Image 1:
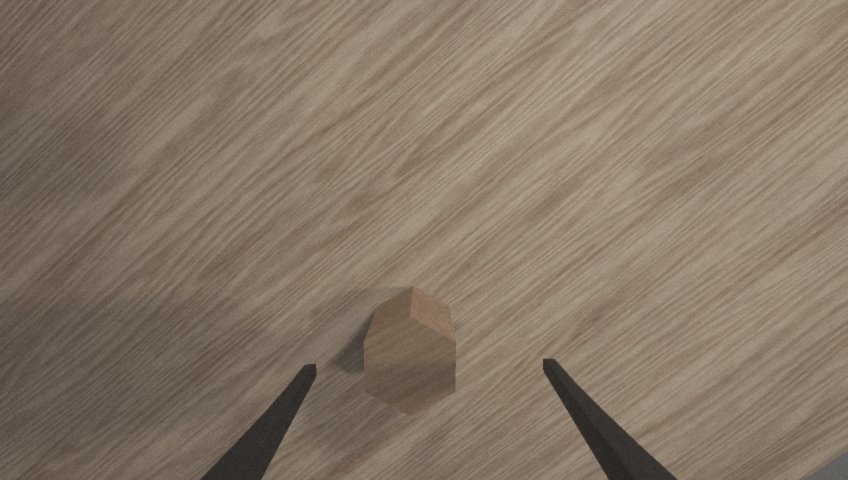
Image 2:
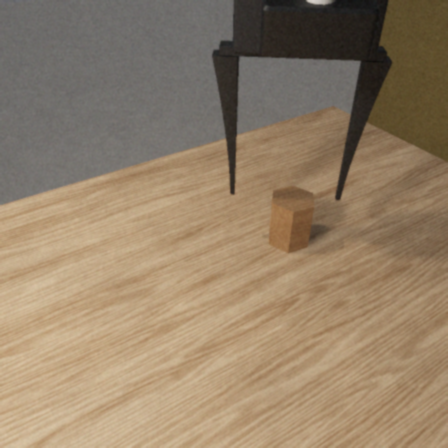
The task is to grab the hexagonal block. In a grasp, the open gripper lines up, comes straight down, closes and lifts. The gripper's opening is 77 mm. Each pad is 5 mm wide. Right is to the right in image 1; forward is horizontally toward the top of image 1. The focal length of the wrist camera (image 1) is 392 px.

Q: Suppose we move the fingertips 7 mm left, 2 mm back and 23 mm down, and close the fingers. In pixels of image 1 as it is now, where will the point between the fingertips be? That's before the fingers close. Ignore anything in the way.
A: (410, 346)

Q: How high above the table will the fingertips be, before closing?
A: 20 mm

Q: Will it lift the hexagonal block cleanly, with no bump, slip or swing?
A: Yes
